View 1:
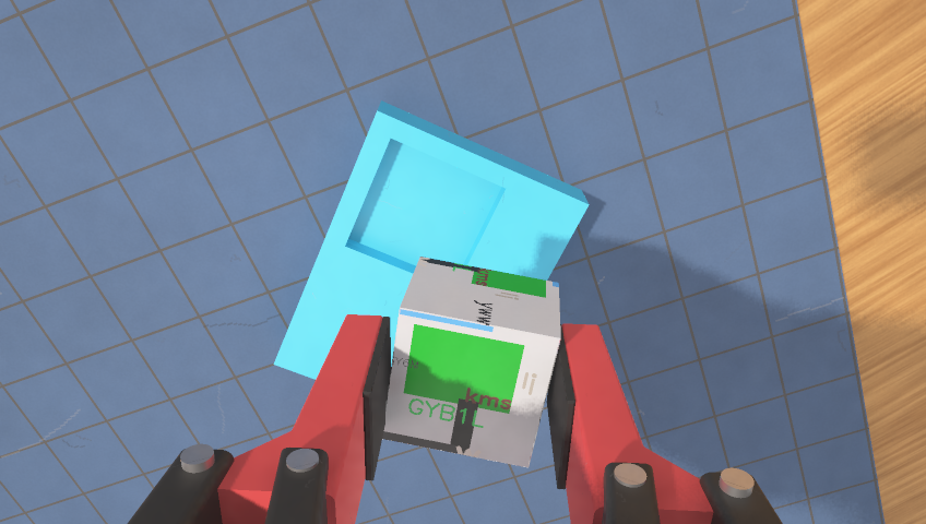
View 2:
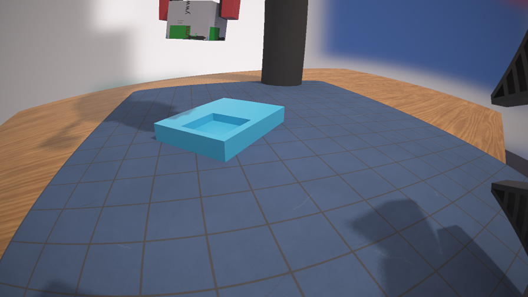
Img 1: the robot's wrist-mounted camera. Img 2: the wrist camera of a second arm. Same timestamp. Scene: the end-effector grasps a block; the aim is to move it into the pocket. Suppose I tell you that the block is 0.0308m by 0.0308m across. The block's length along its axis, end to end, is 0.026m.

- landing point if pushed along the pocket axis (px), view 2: (200, 120)
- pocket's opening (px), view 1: (424, 217)
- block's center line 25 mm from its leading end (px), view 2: (200, 4)
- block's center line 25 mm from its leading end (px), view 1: (466, 389)

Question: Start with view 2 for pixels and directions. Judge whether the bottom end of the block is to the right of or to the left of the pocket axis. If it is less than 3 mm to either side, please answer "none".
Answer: left

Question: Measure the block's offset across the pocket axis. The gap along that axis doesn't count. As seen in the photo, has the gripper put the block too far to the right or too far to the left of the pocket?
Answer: It has put it too far to the left.
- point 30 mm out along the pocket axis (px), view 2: (214, 81)

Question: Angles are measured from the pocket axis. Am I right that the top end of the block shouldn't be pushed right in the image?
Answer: Yes

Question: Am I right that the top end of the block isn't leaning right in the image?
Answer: No

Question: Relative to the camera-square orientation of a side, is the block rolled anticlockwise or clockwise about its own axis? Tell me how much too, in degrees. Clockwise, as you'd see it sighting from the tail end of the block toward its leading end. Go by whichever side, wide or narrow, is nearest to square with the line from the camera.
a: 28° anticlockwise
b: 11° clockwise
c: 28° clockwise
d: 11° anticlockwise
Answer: c
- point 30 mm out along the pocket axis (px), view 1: (420, 258)
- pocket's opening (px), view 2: (216, 122)
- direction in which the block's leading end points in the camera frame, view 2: [-0.13, 0.89, 0.43]

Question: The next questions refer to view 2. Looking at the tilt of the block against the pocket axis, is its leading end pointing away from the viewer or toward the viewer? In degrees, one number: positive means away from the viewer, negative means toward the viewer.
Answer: +3
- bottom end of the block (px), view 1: (477, 329)
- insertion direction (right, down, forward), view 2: [-0.02, 0.91, 0.41]

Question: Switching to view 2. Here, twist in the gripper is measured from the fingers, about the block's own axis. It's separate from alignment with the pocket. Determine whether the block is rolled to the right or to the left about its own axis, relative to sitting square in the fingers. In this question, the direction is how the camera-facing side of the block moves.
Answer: left
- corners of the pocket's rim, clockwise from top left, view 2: (180, 126), (212, 112), (251, 119), (221, 136)
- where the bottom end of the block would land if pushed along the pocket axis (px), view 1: (470, 233)

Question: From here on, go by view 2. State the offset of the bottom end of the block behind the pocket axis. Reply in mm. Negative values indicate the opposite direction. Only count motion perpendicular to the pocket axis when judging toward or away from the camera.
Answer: +9.0

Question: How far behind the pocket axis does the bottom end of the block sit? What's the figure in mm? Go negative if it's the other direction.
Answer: +9.0

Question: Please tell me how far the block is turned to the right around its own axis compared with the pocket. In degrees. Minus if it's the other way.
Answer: +15
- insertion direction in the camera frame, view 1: [-0.02, -0.42, 0.91]
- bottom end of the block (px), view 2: (196, 39)
